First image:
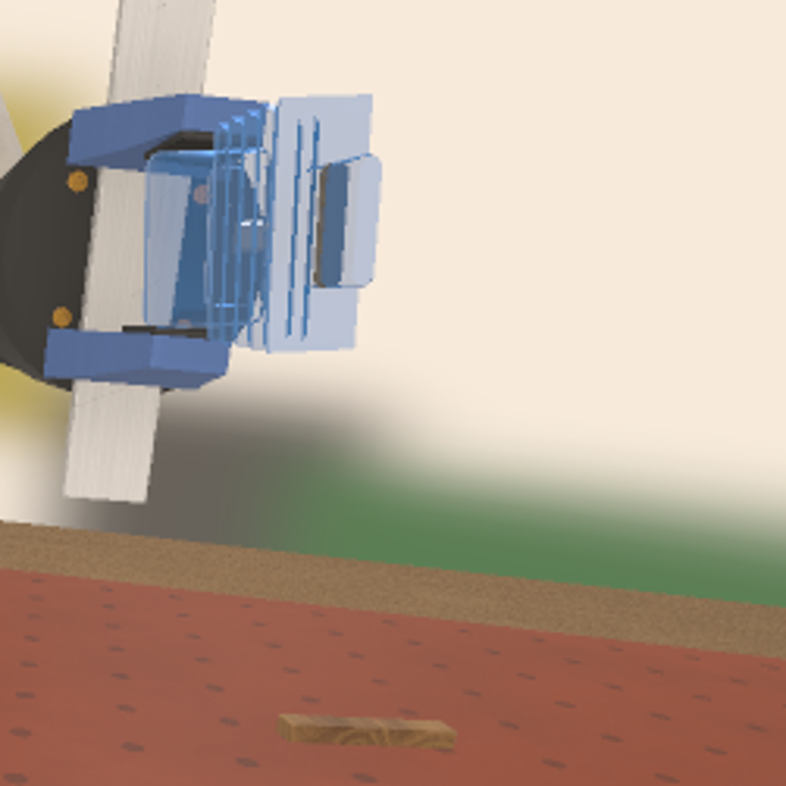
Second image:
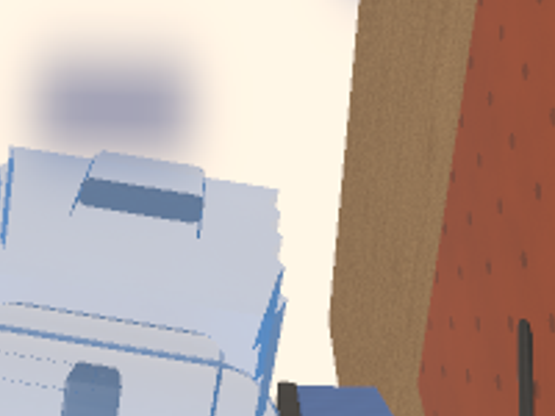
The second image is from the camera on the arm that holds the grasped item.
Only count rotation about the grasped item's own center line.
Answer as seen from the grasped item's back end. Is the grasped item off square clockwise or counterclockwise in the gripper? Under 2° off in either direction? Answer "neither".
clockwise
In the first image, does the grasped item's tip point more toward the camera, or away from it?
toward
